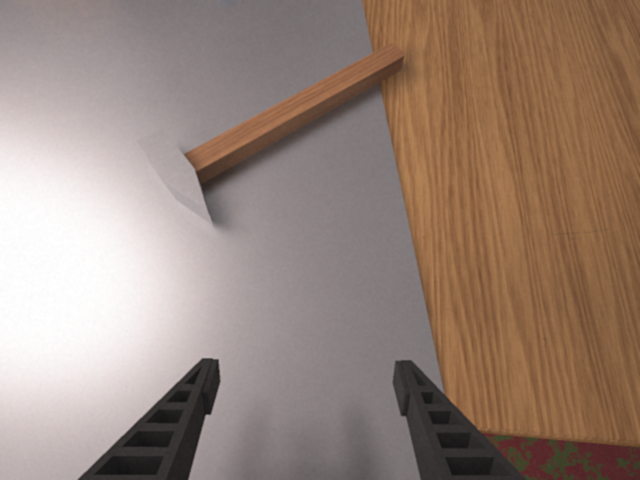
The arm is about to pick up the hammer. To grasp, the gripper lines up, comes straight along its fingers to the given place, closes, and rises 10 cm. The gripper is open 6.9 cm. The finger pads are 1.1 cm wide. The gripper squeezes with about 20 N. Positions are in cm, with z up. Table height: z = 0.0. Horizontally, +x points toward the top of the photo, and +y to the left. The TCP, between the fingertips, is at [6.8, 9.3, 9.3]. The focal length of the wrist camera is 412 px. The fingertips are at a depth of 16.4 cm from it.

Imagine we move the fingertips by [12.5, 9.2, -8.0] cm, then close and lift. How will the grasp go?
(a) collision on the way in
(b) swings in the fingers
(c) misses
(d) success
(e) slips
d

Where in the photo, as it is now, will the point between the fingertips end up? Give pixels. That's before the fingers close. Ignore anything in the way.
[177, 203]

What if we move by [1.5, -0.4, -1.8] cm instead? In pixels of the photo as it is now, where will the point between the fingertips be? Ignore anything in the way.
[317, 342]

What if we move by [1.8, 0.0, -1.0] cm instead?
[307, 330]

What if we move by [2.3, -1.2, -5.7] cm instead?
[328, 344]

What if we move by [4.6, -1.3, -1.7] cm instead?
[334, 279]

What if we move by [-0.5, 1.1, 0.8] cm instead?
[276, 381]

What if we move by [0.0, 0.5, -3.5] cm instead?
[297, 382]

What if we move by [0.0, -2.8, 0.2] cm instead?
[377, 369]
